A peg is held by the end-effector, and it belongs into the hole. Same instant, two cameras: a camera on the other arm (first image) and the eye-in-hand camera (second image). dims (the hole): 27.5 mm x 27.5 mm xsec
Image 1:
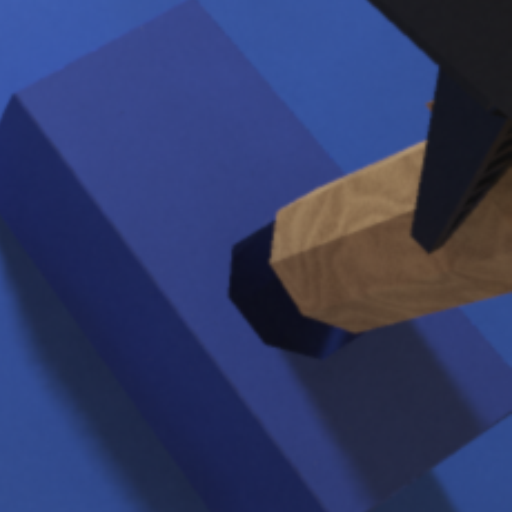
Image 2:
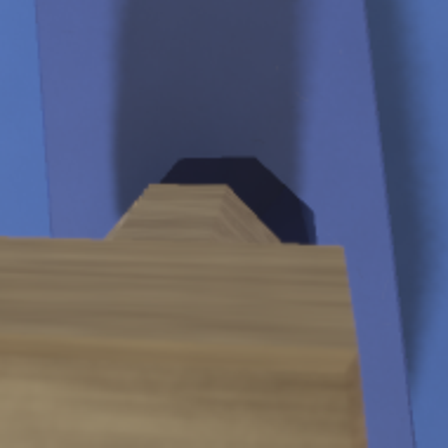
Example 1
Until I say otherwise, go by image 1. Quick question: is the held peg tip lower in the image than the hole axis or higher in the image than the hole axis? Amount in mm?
higher, 2.6 mm
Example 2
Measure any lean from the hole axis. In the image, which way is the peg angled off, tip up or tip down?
Tip up
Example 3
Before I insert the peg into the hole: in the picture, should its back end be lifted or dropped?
Lifted
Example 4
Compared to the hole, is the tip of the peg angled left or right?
Left.
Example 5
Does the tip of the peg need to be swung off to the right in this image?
Yes.
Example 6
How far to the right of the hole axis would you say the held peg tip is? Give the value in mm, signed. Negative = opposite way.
4.0
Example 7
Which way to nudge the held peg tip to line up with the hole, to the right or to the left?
left
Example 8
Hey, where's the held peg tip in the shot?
(336, 259)
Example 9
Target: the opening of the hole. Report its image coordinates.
(297, 288)
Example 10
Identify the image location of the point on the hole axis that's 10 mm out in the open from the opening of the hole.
(317, 273)
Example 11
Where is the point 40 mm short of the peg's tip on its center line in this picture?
(474, 210)
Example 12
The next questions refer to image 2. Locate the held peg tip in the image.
(194, 290)
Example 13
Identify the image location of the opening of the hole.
(225, 254)
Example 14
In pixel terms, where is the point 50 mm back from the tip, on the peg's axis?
(148, 430)
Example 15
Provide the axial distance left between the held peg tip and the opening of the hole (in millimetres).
10.6 mm
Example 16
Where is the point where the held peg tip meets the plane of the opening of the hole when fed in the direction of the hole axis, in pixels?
(194, 257)
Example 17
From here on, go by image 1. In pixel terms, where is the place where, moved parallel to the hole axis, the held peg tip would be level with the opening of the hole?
(314, 276)
